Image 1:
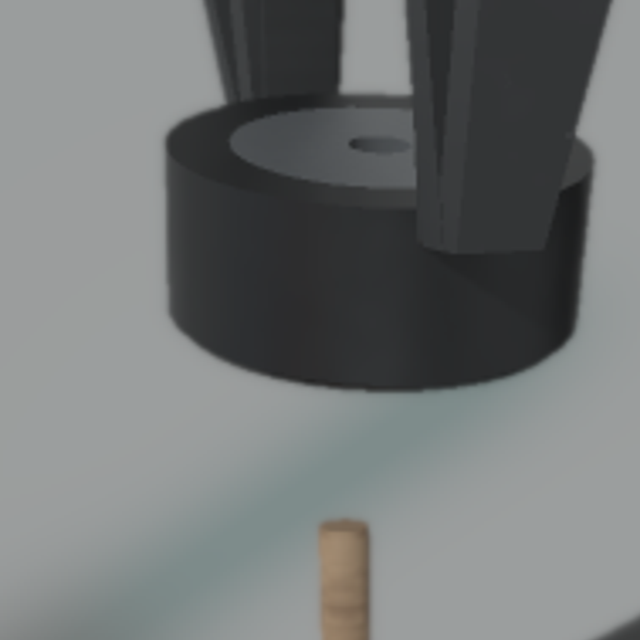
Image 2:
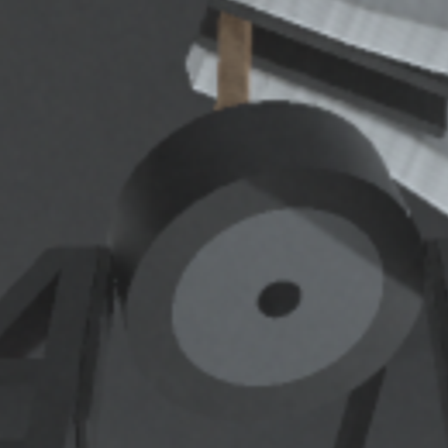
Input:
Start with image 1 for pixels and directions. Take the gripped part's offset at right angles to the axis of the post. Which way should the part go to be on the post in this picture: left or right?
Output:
left

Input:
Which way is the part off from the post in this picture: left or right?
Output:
right

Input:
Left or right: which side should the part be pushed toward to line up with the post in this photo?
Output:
left

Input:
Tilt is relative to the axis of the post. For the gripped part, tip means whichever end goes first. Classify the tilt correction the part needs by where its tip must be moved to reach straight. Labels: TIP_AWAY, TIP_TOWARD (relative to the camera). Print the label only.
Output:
TIP_TOWARD

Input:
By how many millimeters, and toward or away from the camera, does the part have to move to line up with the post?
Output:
1 mm away from the camera.

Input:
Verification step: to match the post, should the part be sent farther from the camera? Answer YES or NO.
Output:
YES

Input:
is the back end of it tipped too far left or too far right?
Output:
right

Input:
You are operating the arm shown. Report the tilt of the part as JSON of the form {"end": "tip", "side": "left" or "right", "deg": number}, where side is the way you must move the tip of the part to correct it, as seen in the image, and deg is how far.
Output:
{"end": "tip", "side": "right", "deg": 3}

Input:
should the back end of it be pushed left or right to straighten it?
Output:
left
